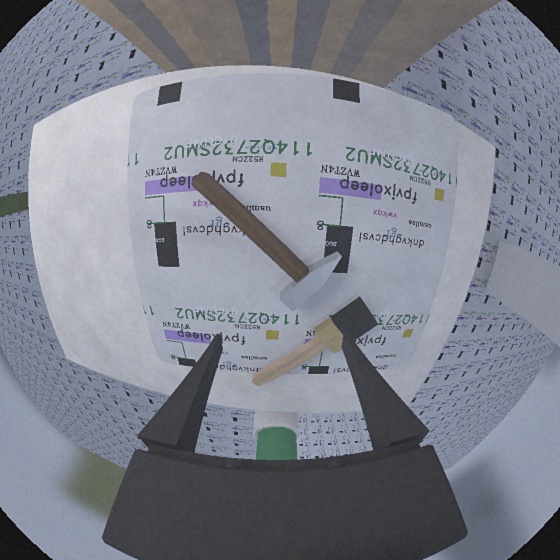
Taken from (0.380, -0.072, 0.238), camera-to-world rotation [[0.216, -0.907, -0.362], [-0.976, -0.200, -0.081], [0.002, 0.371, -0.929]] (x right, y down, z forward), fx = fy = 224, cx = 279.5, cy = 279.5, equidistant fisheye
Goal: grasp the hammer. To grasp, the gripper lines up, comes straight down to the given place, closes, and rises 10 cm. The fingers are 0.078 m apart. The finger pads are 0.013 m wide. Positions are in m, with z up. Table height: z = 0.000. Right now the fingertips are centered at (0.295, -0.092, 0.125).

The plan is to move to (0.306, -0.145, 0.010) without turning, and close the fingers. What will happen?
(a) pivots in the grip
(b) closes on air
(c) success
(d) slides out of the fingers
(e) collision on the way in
e

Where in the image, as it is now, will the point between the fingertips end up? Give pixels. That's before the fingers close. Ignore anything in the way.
(329, 277)

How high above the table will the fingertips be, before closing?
0.010 m

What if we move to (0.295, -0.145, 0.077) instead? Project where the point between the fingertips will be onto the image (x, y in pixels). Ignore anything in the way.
(341, 316)

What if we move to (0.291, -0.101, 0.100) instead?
(291, 327)

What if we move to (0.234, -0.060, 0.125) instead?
(223, 391)

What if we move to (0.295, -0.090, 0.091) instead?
(278, 313)

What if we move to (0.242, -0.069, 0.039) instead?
(249, 327)

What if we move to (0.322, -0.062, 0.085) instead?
(249, 271)

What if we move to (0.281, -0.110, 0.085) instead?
(298, 328)

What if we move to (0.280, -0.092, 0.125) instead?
(276, 359)
